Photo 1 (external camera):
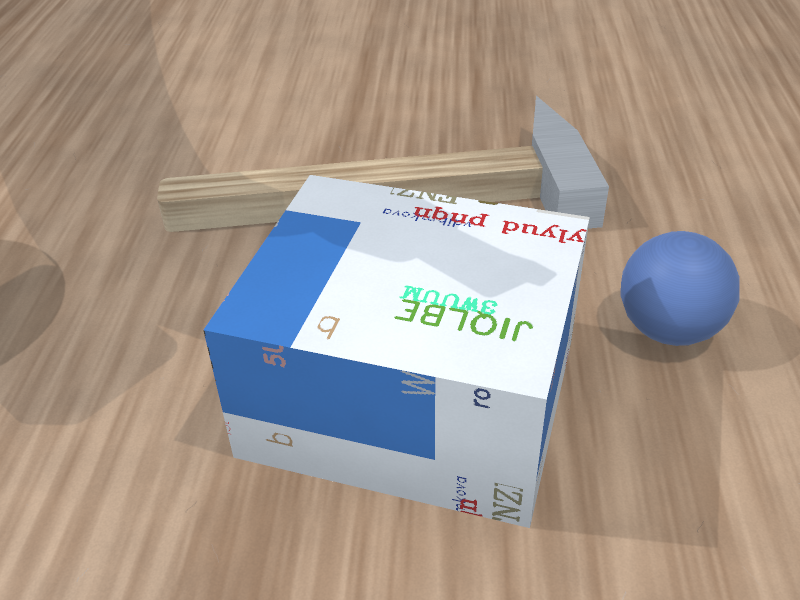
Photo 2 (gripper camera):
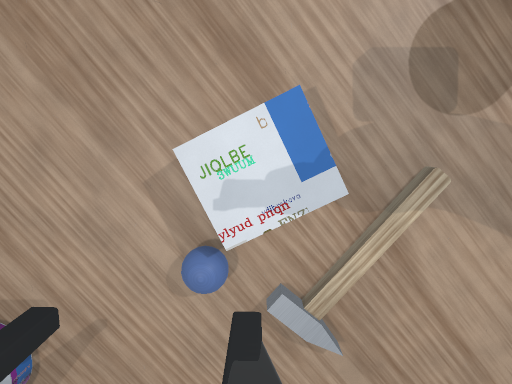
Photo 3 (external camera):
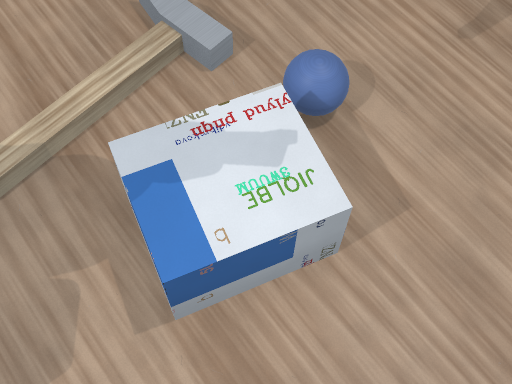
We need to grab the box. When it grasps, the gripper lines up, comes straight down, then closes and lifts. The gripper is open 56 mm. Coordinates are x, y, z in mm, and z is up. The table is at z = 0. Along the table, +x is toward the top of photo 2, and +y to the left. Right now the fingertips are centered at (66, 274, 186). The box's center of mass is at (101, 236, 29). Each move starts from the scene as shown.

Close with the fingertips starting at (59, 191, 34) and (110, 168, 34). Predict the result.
It slips out as the fingers close.

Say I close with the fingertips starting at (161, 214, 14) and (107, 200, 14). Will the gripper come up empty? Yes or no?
Yes

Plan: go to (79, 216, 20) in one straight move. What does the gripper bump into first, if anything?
The box
